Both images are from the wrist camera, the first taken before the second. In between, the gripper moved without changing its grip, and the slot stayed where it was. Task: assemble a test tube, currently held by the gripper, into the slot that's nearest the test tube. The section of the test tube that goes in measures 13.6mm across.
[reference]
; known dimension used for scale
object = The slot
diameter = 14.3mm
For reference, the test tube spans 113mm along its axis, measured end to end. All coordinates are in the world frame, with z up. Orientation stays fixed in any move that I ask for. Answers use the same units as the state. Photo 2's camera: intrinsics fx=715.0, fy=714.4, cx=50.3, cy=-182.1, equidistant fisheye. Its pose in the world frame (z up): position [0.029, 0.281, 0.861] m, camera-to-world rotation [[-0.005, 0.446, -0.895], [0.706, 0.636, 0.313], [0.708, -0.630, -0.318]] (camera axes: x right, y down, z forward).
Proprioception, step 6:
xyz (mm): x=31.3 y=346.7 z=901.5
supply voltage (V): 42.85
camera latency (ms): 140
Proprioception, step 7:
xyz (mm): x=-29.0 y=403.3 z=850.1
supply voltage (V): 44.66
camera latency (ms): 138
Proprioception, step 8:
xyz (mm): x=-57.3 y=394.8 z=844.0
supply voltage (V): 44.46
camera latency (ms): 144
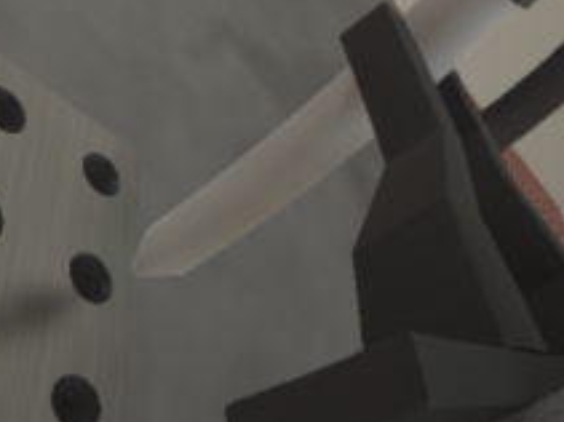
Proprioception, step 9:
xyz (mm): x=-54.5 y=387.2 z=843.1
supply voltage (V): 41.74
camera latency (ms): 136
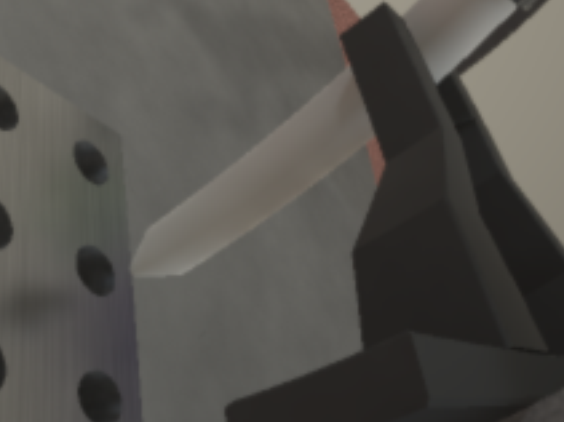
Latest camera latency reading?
136 ms
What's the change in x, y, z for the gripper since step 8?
x=2.8 y=-7.6 z=-0.9
